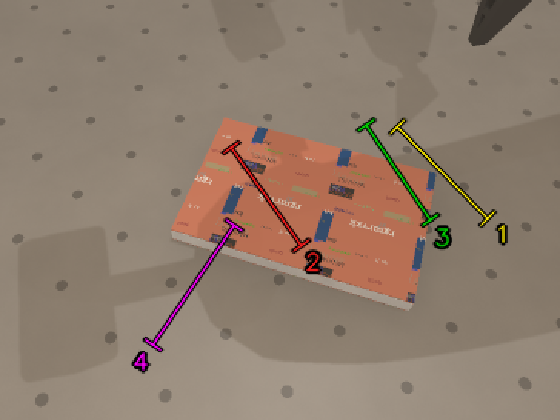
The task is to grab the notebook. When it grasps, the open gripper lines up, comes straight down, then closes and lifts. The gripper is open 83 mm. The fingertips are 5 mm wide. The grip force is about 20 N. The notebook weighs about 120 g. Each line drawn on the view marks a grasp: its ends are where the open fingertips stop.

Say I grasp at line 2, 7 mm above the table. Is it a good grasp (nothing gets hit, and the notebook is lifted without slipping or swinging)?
No
